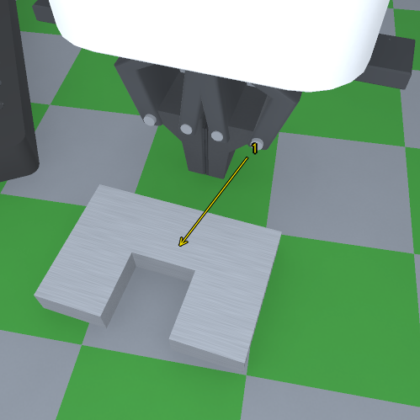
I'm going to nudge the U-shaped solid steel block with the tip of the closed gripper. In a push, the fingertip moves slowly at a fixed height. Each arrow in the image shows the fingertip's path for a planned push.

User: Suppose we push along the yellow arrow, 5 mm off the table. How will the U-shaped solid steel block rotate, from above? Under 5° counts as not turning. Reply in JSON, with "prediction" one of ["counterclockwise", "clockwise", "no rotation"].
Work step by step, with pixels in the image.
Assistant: The push goes from [247, 157] to [180, 245].
In the image, it goes mostly down.
The center of mass is at [166, 263].
The push's line passes through the center of mass.
Pushing down, through the center of mass, slides it with almost no turn.
Answer: {"prediction": "no rotation"}
